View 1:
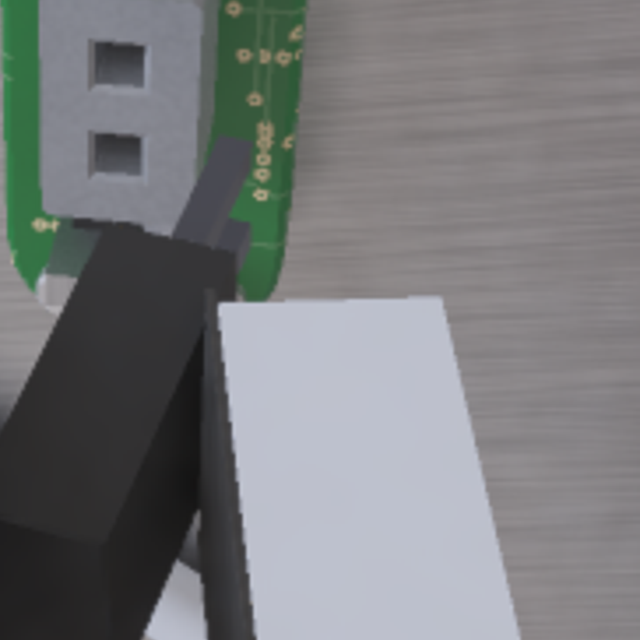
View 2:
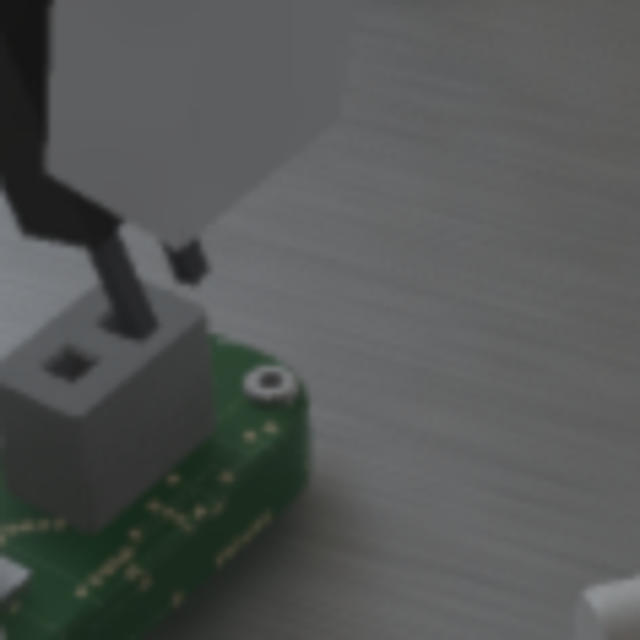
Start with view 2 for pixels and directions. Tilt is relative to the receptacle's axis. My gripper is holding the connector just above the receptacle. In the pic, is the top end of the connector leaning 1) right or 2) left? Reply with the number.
2
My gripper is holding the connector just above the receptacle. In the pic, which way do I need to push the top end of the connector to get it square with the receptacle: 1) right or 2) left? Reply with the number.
1
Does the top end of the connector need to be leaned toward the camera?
Yes
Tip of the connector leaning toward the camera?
Yes
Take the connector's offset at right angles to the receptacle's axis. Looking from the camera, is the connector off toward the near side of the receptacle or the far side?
Near side
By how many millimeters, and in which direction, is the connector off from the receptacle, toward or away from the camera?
6.7 mm toward the camera
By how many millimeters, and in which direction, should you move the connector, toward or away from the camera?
6.7 mm away from the camera
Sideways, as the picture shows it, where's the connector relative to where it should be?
Too far right
